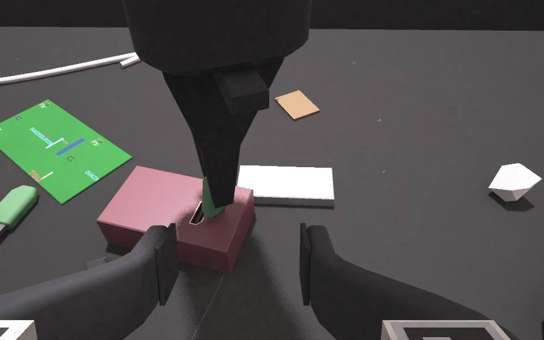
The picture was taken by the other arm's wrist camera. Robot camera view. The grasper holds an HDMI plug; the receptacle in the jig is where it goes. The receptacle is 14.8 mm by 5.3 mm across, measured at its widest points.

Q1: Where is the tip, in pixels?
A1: (215, 215)
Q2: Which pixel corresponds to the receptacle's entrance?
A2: (200, 213)
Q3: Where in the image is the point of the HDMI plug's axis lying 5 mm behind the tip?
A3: (216, 209)
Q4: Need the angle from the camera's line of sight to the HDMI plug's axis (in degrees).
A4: 34.5
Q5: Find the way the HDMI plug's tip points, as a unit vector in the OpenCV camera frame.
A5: [-0.15, 0.65, 0.74]
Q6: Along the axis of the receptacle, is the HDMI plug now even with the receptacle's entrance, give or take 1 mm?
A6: yes
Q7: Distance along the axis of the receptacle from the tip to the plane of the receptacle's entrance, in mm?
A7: 1.0 mm
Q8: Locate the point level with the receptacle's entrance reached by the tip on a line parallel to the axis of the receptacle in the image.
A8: (215, 216)
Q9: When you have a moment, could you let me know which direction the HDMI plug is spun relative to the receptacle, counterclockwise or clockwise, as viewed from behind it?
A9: Clockwise
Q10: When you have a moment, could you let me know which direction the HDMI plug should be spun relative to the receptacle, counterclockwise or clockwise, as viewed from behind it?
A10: Counterclockwise
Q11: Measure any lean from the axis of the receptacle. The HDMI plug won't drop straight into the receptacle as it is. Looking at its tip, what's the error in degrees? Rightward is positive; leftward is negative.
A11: -8.4°
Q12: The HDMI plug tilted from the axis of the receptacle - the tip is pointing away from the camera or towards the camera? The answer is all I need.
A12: away
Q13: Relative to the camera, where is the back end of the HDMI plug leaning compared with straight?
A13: Toward the camera
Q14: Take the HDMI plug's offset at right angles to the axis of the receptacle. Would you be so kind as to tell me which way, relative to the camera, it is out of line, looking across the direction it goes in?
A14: Toward the camera
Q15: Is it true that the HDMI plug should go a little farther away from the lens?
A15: Yes
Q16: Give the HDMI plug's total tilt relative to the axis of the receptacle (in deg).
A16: 10.0
